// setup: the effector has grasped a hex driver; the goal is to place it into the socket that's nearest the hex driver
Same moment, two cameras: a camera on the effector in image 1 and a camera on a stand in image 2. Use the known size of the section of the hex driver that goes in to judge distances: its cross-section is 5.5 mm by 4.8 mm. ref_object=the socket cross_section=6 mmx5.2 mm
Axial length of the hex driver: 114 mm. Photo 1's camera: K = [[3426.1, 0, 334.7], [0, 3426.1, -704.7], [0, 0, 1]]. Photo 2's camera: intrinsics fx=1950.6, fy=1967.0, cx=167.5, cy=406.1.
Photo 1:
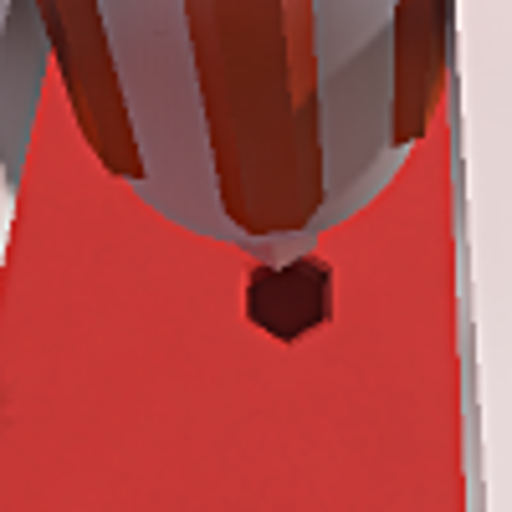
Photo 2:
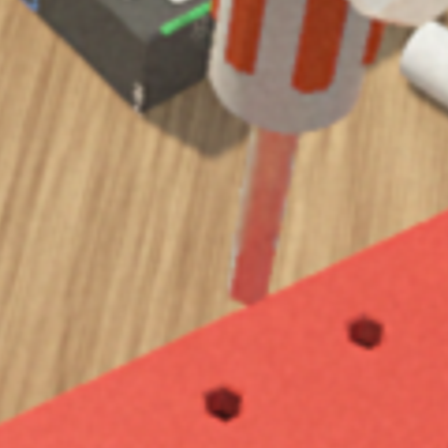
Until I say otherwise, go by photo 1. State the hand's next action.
It's lined up and straight, so slide it straight in.
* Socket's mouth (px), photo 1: (286, 294)
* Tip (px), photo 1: (277, 223)
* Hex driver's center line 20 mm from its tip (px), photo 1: (268, 150)
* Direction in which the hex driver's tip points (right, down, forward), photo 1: [0.01, 0.44, 0.90]
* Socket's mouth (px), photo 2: (225, 402)
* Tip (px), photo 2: (246, 291)
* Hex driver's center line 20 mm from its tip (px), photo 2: (266, 185)
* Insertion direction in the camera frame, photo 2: [-0.08, 0.56, 0.82]
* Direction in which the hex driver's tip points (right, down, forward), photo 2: [-0.08, 0.56, 0.82]
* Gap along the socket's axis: 24.3 mm
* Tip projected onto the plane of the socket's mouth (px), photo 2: (226, 402)
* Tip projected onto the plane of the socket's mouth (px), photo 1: (286, 297)

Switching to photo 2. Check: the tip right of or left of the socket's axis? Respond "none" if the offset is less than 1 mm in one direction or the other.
none
